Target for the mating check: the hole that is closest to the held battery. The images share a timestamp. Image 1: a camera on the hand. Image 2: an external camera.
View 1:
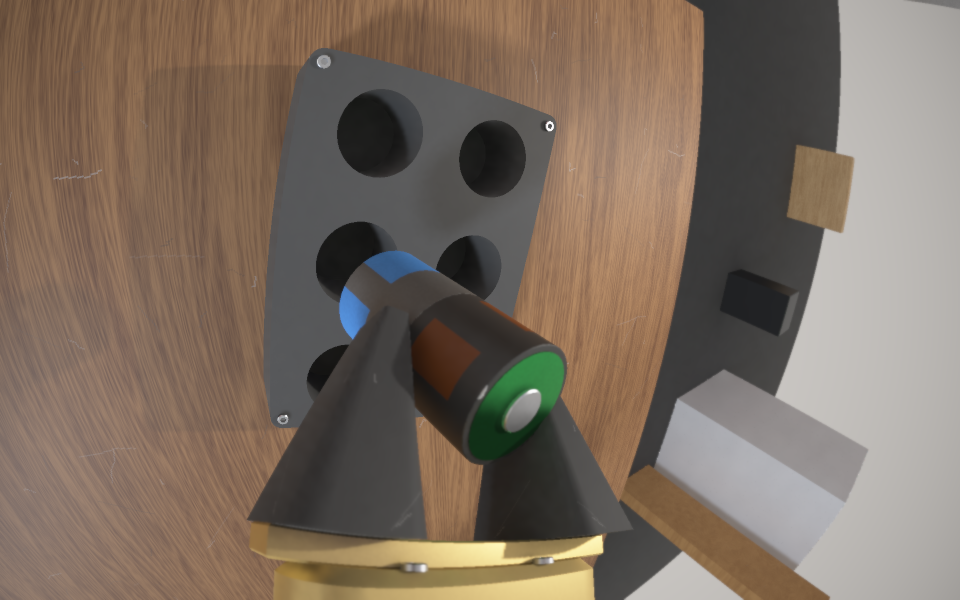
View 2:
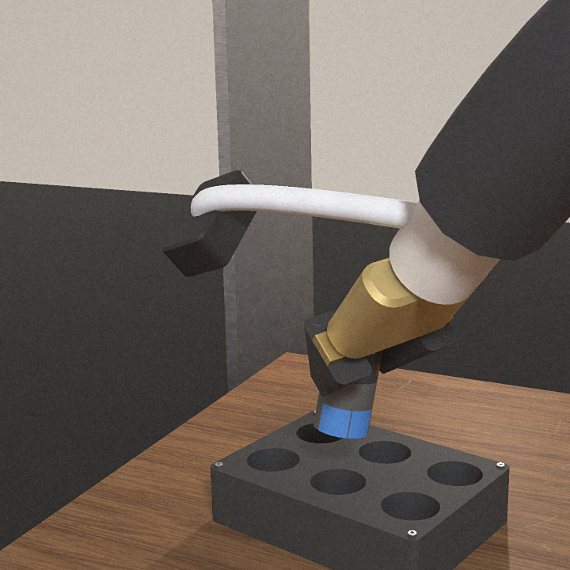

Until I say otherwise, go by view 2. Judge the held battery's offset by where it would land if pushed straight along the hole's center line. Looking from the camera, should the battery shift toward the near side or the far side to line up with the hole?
Far side
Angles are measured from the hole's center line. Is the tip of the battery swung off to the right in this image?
No.
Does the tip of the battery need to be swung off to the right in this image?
Yes.
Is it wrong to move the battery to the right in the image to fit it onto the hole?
Yes
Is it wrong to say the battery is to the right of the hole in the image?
No
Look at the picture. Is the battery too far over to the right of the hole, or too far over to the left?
right
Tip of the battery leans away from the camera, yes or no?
No
